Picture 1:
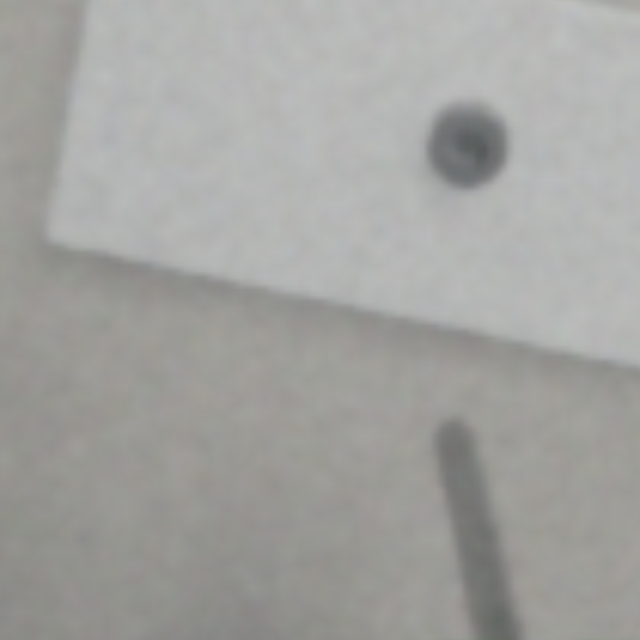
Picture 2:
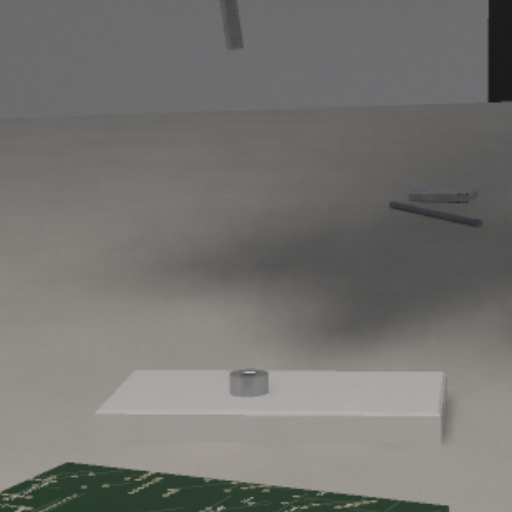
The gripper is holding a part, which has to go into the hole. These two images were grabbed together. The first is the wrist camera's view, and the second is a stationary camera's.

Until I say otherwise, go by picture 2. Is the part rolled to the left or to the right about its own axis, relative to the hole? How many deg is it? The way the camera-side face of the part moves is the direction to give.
Unclear from this view: somewhere between 12° left and 32° right. A closer look or another angle would help.

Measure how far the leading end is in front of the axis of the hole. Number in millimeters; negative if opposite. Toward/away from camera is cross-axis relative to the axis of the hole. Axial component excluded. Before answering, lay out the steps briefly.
Picture 2: leading end at (235, 49), hole at (248, 373)
Picture 1: leading end at (455, 435), hole at (467, 150)
Let g be the gap along the axis, d the offset away from picture 2's camera, and s the offset to the right in picture 2
s ≈ -0.8 mm
In picture 2 it looks 62.1 mm out along the axis: 0.97 g + 0.22 d = 62.1
In picture 1 it looks 21.0 mm out along the axis: 0.31 g + 0.95 d + 0.01 s = 21.0
Solving: g = 63.7 mm, d = 1.3 mm
Answer: -1.3

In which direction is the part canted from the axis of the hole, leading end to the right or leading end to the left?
right

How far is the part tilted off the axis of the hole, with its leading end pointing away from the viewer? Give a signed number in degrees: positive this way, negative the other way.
1
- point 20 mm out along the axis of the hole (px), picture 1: (462, 220)
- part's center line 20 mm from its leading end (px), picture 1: (481, 555)
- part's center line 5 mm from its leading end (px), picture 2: (231, 22)
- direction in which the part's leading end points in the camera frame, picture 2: [0.10, 0.96, 0.27]
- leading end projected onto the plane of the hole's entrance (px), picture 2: (244, 372)
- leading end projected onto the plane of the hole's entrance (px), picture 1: (474, 162)

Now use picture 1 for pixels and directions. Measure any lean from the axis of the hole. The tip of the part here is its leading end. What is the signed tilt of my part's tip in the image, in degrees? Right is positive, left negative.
-7°

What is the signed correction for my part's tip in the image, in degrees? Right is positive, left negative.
7°

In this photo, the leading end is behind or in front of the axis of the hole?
behind
